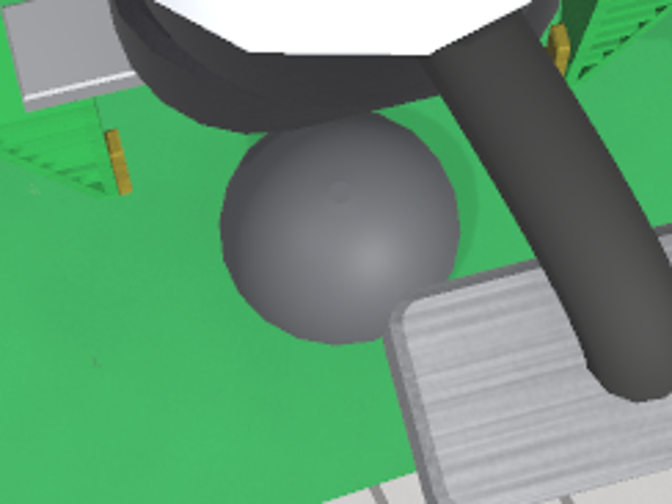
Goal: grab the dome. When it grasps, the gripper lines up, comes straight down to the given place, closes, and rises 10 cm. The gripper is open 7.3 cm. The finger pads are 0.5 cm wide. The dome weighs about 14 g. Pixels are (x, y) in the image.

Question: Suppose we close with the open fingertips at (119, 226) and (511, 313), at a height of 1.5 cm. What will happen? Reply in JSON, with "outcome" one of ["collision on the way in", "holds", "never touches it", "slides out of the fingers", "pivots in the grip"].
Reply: {"outcome": "slides out of the fingers"}
